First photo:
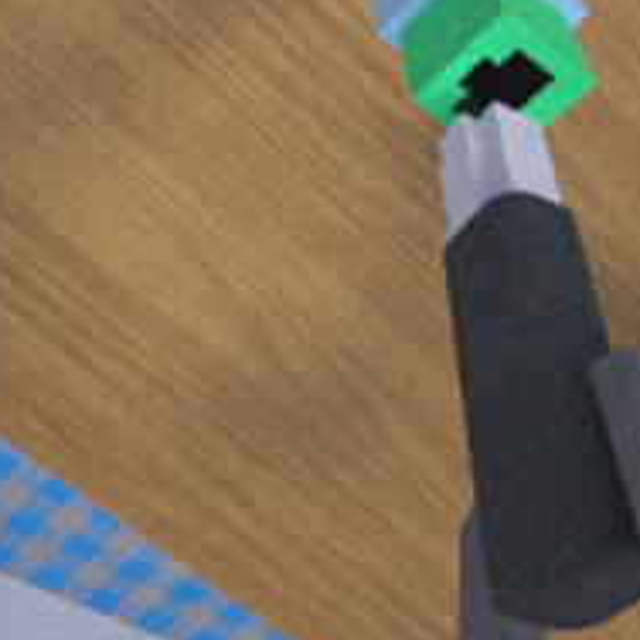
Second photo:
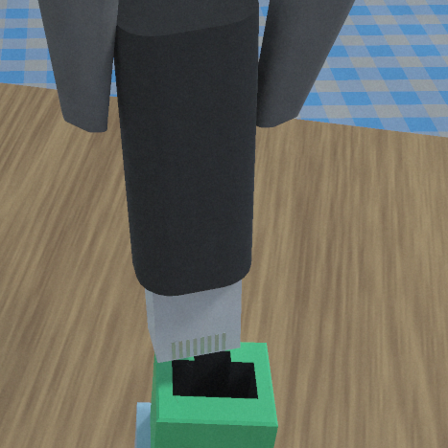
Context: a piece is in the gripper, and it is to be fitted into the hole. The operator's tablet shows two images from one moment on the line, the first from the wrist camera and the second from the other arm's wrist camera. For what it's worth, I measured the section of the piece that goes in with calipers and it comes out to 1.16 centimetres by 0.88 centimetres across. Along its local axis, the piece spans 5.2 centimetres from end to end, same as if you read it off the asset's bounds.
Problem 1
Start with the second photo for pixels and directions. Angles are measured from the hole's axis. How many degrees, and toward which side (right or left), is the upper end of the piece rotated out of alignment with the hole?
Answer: 5° to the left

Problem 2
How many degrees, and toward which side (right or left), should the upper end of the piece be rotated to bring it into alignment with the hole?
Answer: 5° to the right

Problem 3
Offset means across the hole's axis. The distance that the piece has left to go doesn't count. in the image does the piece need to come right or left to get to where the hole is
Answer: right

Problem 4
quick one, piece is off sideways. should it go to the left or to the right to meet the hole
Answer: to the right

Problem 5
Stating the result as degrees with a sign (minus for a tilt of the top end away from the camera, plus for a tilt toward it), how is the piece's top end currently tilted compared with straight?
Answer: +5°

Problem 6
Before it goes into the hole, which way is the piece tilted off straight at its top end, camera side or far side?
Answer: Camera side

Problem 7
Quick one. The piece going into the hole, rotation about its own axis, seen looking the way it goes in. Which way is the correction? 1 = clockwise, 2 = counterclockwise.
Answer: 1
